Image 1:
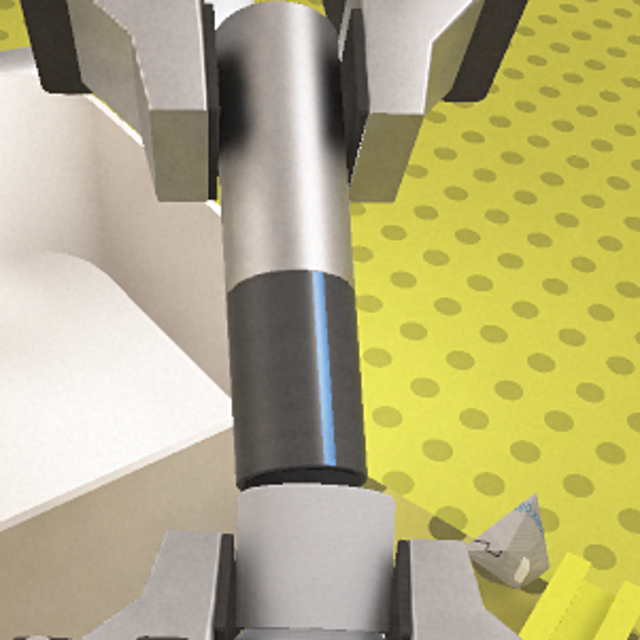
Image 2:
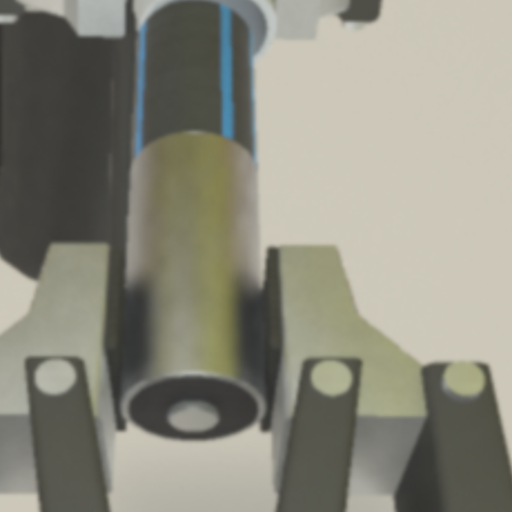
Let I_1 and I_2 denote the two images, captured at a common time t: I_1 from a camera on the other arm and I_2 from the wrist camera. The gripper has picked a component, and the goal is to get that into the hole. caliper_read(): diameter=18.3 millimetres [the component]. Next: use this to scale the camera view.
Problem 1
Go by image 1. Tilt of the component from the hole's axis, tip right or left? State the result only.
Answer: right

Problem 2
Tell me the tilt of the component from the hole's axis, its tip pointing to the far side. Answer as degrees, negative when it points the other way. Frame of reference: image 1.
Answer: -4

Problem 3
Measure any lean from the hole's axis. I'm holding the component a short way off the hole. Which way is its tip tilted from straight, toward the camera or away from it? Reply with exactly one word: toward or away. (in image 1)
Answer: toward

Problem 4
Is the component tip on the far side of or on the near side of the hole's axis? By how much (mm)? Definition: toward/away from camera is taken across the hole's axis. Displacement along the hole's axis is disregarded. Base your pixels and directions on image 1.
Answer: 1 mm to the near side
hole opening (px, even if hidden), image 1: (317, 497)
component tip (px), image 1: (302, 485)
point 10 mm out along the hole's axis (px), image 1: (319, 426)
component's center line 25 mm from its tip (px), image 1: (291, 311)
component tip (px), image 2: (194, 44)
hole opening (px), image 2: (207, 34)
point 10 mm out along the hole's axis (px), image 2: (213, 84)
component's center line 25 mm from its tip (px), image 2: (194, 167)
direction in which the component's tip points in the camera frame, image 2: [0.00, -0.87, 0.50]
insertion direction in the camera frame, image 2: [-0.09, -0.90, 0.43]
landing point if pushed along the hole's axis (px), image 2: (193, 37)
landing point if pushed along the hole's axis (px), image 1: (302, 496)
